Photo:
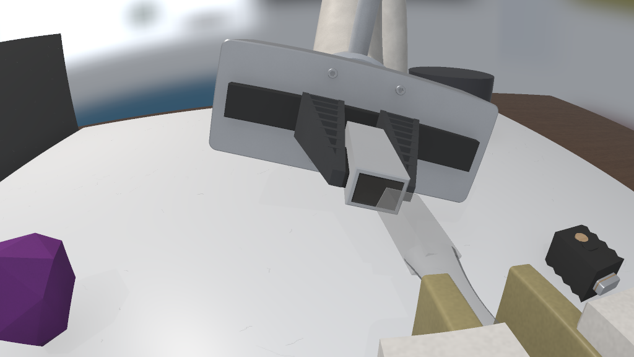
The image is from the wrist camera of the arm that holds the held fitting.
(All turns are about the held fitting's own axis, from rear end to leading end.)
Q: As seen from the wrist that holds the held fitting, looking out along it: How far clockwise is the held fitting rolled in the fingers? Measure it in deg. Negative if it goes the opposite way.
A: 22

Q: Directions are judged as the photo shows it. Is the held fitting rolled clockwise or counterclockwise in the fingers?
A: clockwise

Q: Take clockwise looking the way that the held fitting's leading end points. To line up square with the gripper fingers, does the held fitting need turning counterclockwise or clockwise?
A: counterclockwise
